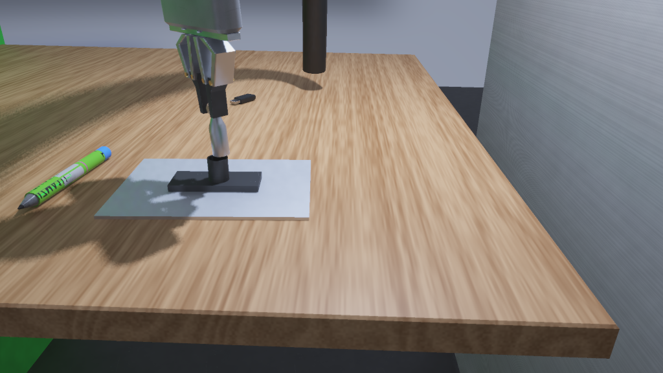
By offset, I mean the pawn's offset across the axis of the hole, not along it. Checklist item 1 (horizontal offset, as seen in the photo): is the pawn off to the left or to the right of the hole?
Right

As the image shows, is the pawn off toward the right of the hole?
Yes

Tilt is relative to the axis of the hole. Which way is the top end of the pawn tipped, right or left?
It's tipped left.

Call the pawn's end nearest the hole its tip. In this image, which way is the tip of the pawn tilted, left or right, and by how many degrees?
Right, 4 degrees
